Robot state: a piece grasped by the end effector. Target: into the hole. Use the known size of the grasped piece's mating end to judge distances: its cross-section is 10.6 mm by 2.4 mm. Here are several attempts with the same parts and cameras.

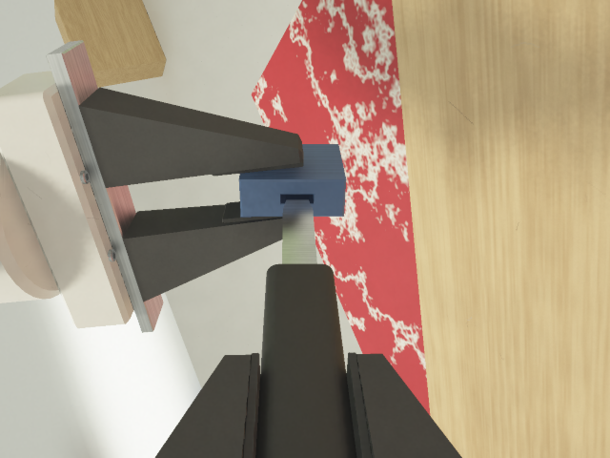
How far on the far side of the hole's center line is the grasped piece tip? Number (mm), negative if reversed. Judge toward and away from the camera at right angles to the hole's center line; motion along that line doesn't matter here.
0.0
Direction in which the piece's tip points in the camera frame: [-0.02, -0.51, 0.86]

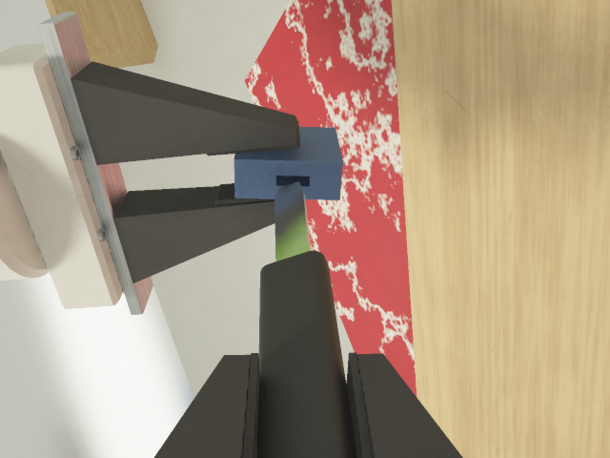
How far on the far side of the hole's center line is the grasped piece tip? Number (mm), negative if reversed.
0.8
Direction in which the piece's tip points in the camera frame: [-0.05, -0.57, 0.82]

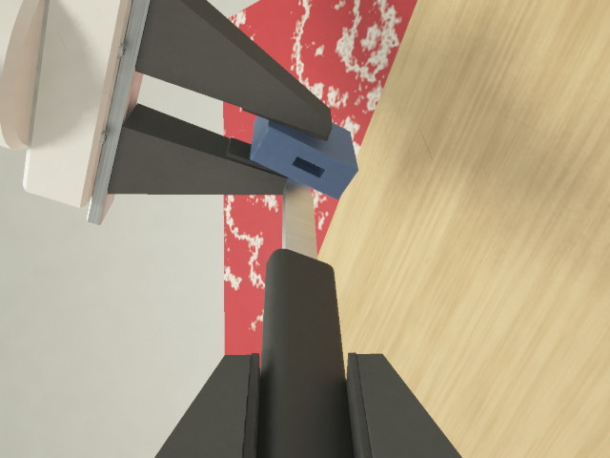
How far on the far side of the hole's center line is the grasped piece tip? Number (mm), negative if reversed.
-1.7
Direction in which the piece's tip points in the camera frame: [-0.02, -0.58, 0.81]
